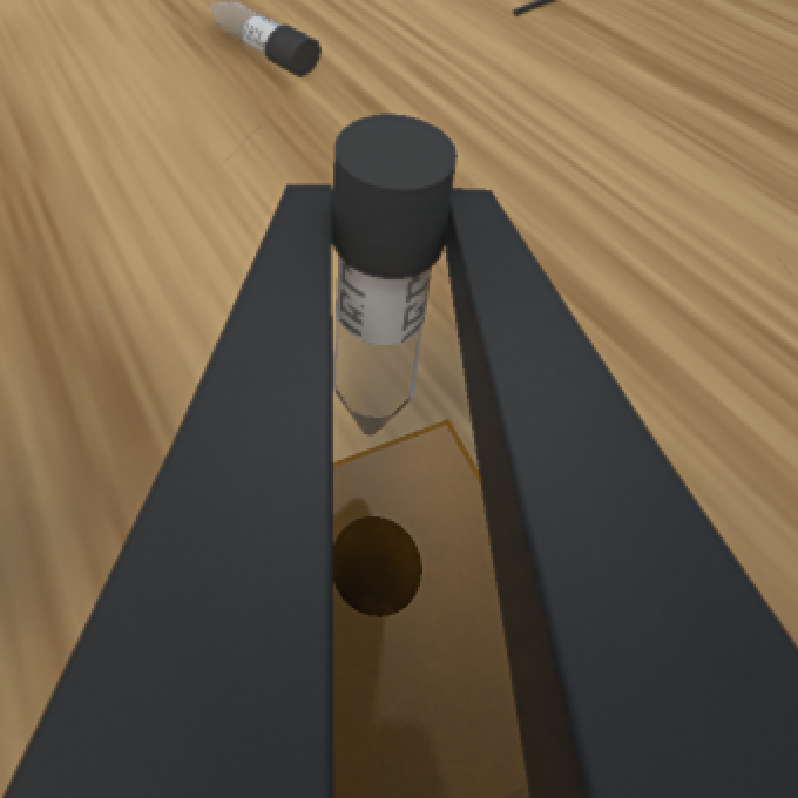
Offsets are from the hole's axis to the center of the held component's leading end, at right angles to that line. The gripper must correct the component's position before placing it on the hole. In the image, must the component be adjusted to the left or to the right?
To the right
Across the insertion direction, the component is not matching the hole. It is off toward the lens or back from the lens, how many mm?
Back from the lens, 13.5 mm.
